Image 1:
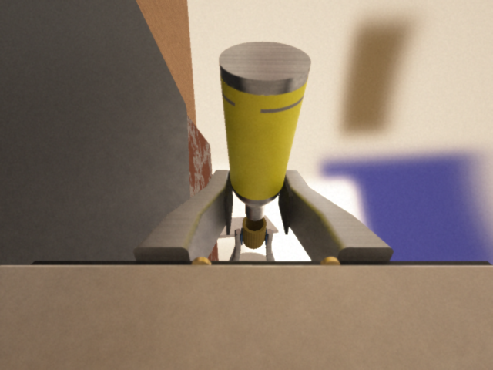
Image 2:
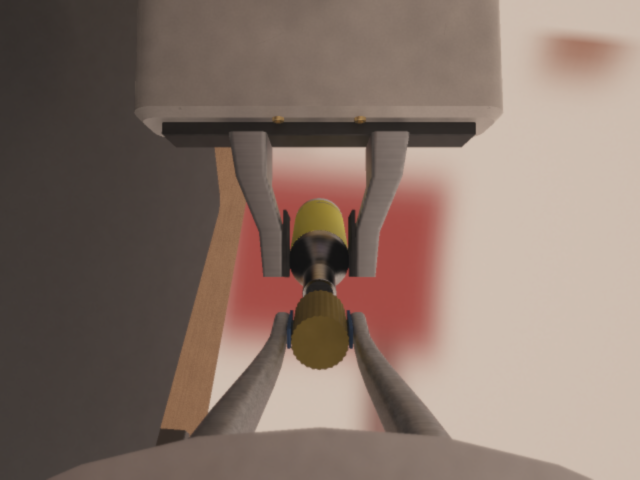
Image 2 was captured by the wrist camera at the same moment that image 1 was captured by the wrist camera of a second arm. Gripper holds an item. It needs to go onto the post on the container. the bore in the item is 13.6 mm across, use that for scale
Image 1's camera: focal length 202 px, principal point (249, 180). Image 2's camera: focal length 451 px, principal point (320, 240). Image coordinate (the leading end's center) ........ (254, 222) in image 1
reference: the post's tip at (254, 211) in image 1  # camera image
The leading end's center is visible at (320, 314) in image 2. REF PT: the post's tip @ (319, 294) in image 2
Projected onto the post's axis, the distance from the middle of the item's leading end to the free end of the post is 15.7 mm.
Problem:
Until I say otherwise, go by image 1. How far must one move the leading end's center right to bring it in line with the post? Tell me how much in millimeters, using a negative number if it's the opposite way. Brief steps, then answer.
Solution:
Leading end at (254, 222), post at (254, 211)
Gap along the axis ≈ 15.7 mm
Pushed straight on, it lands at (255, 212)
Its miss has a component of 0.3 px right
Scale that way ≈ 1.52 px/mm
Offset = 0.3 / 1.52 = 0.2 mm
Answer: -0.2
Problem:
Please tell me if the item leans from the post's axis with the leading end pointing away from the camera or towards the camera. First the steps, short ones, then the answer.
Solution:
Leading end at (254, 222)
20 mm back along its center line: (253, 237)
If it were straight, that would be at (253, 234)
The difference has a component of 3.2 px towards the camera
At about 1.2 px/mm, that's 3.2 / 1.2 = 2.7 mm
Its rear end leans asin(2.7 / 20) = 8° that way, so its leading end points away from the camera
Answer: away
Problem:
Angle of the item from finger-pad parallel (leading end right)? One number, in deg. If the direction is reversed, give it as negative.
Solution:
0
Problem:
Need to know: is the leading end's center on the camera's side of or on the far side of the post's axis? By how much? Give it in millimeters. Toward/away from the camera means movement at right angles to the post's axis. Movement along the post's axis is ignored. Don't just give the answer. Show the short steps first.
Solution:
Image 1: leading end at (254, 222), post at (254, 211)
Image 2: leading end at (320, 314), post at (319, 294)
Let g be the gap along the axis, d the offset away from image 1's camera, and s the offset to the right in image 1
s ≈ 0.2 mm
In image 1 it looks 7.7 mm out along the axis: 0.49 g - 0.87 d = 7.7
In image 2 it looks 6.9 mm out along the axis: 0.45 g + 0.89 d - 0.06 s = 6.9
Solving: g = 15.5 mm, d = -0.1 mm
Answer: camera's side, 0.1 mm
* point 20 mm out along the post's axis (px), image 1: (253, 225)
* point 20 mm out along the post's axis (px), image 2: (319, 320)
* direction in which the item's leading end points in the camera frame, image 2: [0.00, -0.21, 0.98]
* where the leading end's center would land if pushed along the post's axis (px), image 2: (319, 293)
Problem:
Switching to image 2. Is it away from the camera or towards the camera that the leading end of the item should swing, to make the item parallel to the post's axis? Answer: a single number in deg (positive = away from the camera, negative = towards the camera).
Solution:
-8
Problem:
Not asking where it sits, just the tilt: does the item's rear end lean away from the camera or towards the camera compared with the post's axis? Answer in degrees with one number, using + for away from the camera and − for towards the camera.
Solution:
-8
